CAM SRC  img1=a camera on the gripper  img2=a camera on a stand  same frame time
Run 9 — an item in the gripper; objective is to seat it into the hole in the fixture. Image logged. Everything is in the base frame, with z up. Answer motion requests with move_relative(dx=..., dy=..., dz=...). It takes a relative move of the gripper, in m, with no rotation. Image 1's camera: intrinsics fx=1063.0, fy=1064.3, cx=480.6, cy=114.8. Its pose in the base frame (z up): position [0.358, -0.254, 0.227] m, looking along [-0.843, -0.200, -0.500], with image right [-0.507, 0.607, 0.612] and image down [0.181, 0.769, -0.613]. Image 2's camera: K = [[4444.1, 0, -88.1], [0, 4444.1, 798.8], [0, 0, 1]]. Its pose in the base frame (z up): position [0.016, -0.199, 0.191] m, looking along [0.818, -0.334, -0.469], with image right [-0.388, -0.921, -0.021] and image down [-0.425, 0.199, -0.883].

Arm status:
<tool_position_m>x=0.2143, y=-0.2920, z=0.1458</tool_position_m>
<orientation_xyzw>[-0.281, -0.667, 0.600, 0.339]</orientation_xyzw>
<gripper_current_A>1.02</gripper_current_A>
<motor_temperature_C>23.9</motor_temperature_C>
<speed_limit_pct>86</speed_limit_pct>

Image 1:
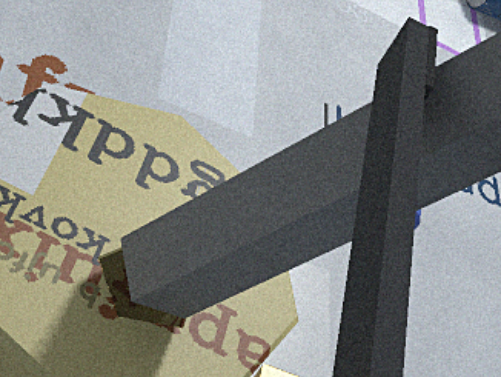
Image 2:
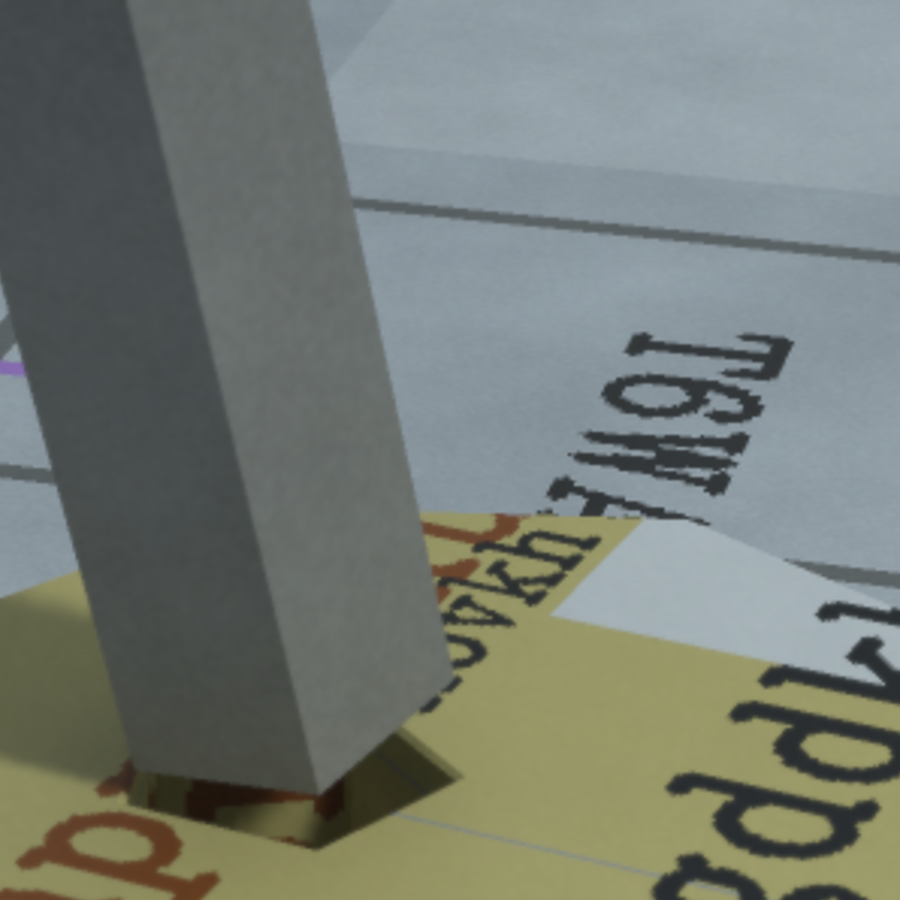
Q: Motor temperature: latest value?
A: 23.9 C
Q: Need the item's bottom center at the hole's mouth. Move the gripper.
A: move_relative(dx=0.0001, dy=0.0000, dz=-0.0047)
